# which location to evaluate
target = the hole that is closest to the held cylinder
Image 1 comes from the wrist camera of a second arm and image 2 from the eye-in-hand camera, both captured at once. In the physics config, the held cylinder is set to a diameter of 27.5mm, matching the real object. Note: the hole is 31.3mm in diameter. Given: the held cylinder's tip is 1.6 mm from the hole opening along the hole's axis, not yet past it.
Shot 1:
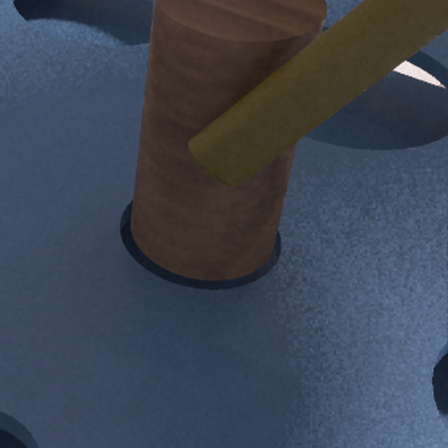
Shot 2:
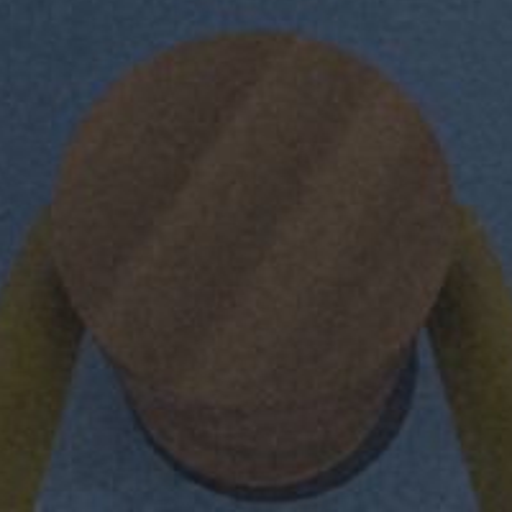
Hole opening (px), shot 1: (199, 232)
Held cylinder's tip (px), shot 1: (201, 229)
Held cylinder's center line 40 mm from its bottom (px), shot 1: (230, 56)
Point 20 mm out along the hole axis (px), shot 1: (212, 152)
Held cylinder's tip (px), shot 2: (259, 358)
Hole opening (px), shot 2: (269, 358)
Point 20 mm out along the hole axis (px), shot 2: (270, 316)
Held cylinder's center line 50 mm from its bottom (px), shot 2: (253, 216)
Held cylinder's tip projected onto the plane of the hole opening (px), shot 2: (259, 361)
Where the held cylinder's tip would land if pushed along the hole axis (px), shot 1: (200, 236)

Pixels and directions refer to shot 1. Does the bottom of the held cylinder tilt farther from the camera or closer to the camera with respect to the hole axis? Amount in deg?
Farther, 0.4°

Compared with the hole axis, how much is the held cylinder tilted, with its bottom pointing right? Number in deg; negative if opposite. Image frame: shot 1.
-0.1
